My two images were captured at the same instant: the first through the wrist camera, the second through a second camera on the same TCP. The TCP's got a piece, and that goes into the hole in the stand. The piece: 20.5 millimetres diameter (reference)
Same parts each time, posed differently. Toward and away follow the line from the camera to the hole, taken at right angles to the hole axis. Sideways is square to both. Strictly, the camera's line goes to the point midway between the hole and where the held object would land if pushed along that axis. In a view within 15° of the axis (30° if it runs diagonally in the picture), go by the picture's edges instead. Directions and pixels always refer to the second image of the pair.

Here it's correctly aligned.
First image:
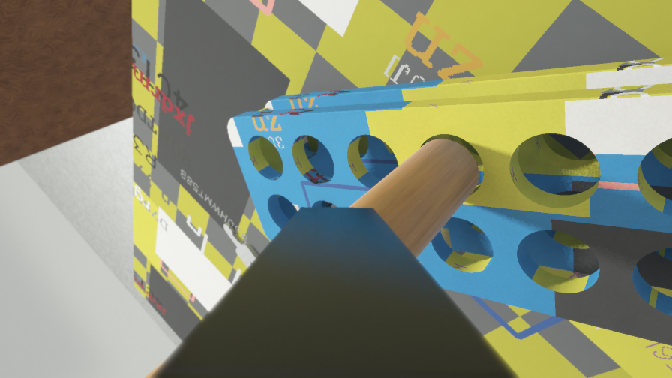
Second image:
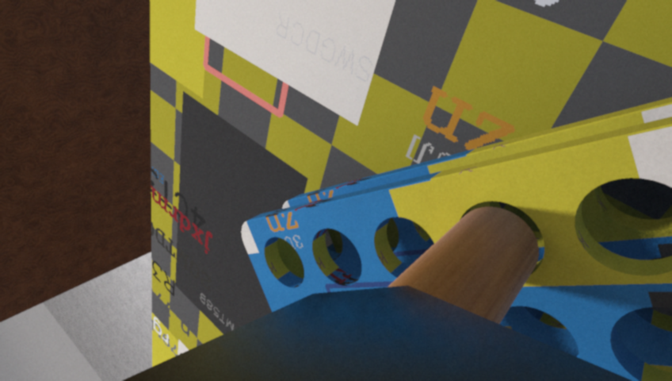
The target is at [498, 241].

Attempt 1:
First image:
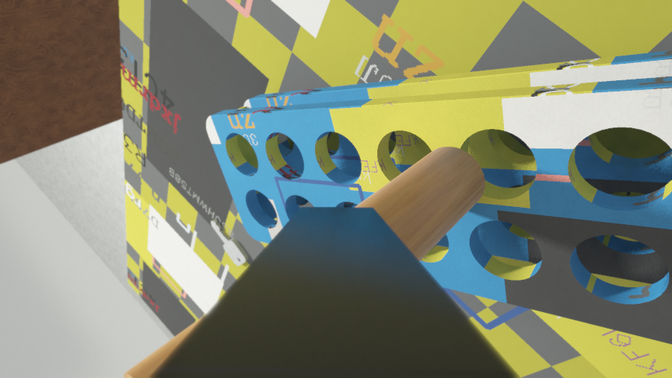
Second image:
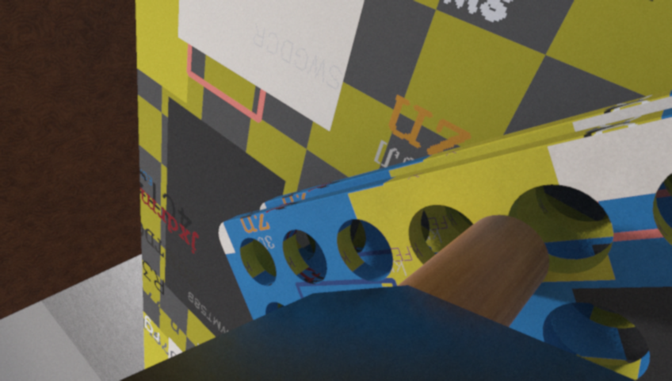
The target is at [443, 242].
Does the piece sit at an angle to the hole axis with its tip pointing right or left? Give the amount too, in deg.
3° right
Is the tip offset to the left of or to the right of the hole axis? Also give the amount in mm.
13.1 mm right
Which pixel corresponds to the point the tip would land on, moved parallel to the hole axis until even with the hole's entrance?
[506, 252]

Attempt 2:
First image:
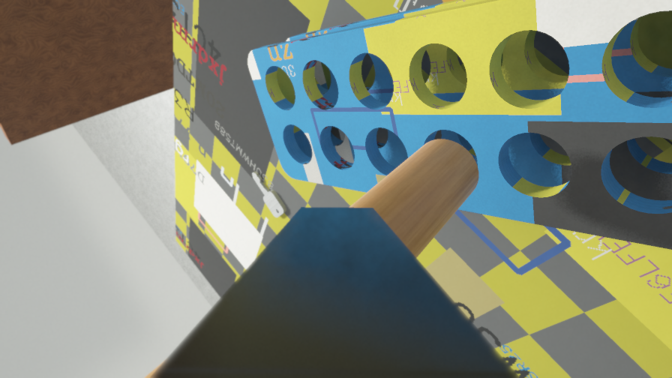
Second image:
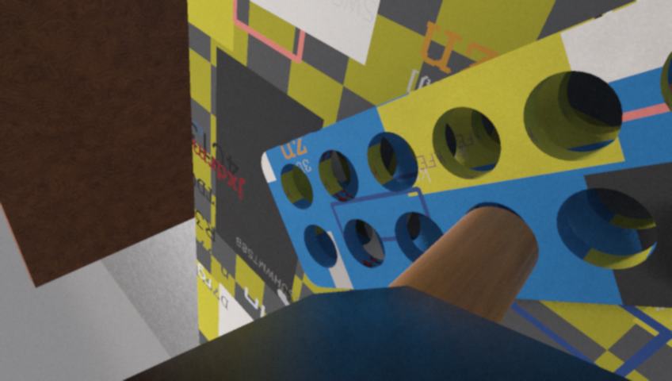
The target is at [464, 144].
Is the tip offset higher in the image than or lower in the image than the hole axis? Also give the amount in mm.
26.1 mm lower
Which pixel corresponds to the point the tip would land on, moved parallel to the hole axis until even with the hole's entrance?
[526, 215]

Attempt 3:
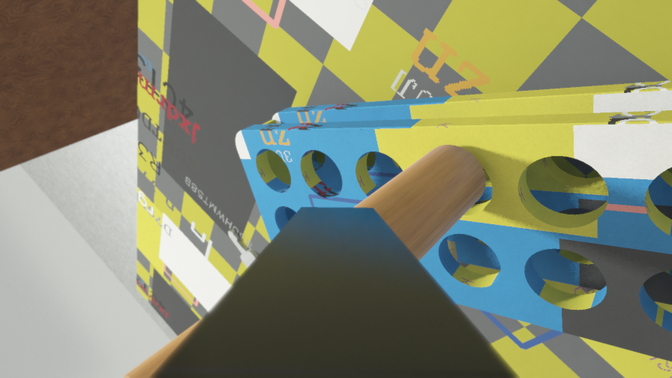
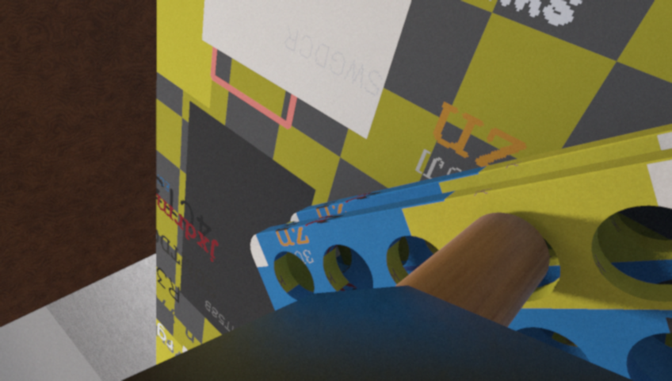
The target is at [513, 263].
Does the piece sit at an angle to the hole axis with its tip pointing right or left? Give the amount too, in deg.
3° right
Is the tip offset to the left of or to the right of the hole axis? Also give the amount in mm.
3.1 mm left
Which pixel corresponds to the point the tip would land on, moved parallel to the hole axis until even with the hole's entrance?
[509, 246]

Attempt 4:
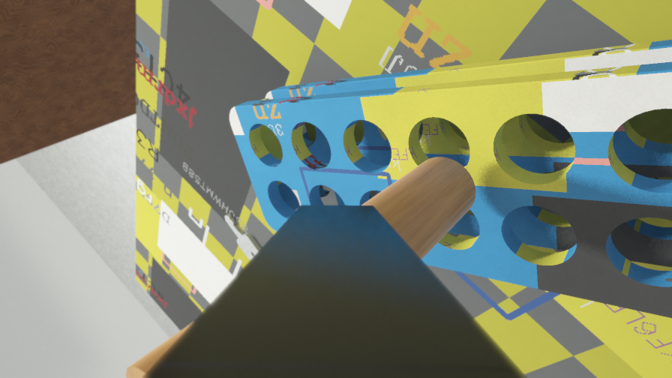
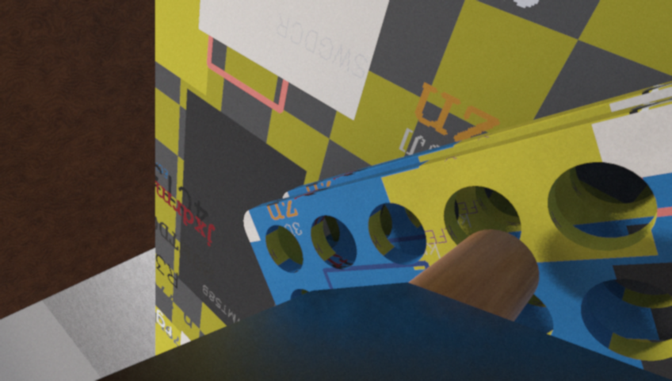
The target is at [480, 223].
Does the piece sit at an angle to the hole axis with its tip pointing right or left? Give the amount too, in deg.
4° right
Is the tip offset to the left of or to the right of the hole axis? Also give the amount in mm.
10.4 mm right
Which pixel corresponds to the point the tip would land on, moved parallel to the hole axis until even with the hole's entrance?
[509, 250]

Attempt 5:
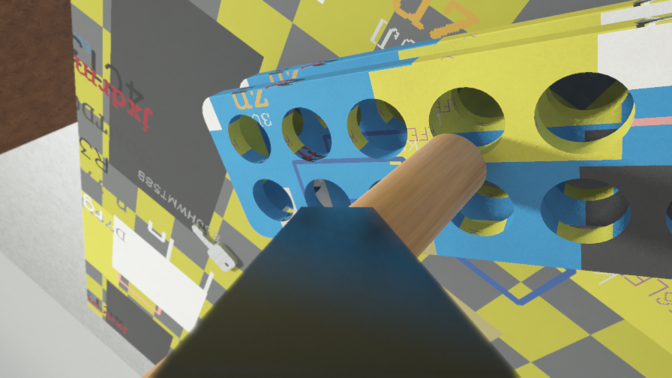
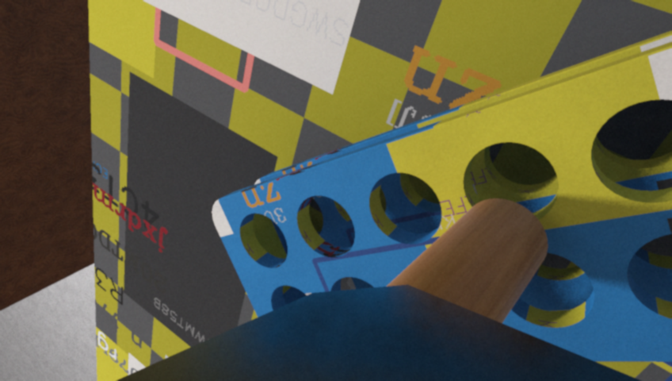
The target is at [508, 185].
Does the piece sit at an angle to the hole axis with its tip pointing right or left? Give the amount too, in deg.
9° right
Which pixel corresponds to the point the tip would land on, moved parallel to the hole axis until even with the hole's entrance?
[506, 229]
